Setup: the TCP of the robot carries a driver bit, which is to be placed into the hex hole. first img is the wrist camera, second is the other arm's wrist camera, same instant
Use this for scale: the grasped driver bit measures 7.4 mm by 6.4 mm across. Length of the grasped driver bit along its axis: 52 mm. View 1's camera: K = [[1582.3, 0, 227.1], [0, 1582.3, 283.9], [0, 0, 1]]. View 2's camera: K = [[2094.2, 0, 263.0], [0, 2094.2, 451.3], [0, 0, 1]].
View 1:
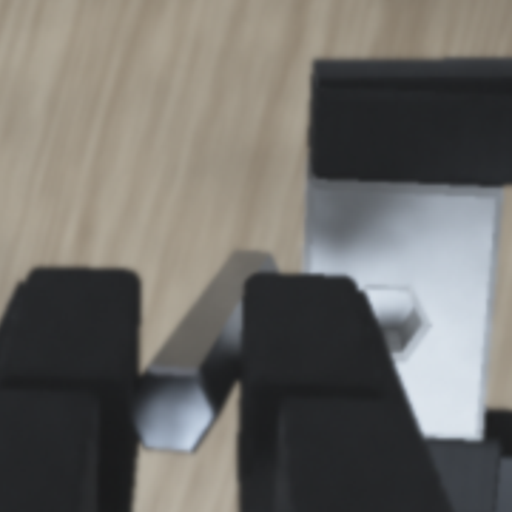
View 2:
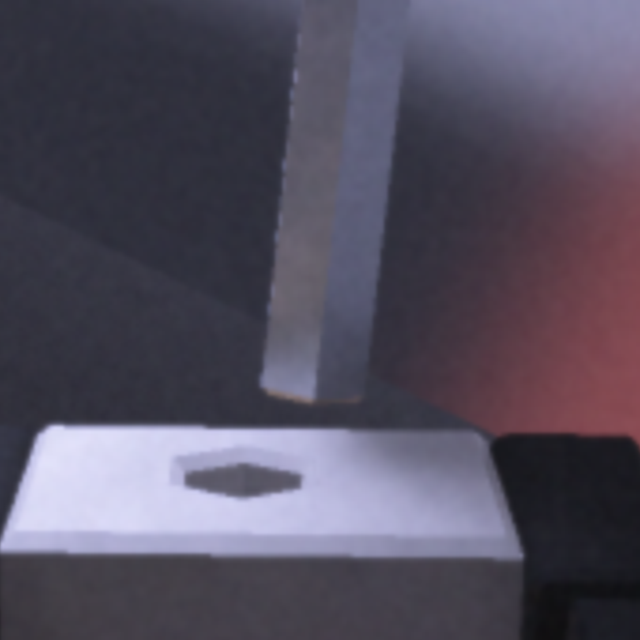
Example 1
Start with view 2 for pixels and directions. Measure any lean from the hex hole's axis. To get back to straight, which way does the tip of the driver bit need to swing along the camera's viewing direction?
Away from the camera

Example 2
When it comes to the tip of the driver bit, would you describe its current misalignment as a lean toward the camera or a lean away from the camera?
Toward

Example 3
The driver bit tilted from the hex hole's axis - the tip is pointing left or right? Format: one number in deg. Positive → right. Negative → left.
-5

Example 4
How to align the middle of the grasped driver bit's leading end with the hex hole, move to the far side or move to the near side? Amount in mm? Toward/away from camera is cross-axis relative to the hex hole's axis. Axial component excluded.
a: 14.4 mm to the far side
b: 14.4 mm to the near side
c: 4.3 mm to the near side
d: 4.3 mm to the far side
b

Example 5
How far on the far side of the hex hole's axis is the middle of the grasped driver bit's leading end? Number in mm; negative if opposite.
+14.4
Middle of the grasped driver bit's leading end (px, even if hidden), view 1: (251, 280)
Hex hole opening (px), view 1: (385, 323)
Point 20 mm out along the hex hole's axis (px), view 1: (396, 388)
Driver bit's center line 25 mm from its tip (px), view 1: (219, 331)
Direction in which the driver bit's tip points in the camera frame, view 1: [0.13, -0.19, 0.97]
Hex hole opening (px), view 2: (243, 471)
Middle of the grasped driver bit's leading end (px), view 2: (311, 393)
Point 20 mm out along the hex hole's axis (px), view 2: (247, 125)
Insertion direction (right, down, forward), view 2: [-0.01, 0.95, 0.31]
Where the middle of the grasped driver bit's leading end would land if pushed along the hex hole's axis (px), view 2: (311, 401)
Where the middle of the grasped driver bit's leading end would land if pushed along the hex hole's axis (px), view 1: (251, 278)

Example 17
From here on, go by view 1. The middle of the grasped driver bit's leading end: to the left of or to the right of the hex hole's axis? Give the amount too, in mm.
14.0 mm left
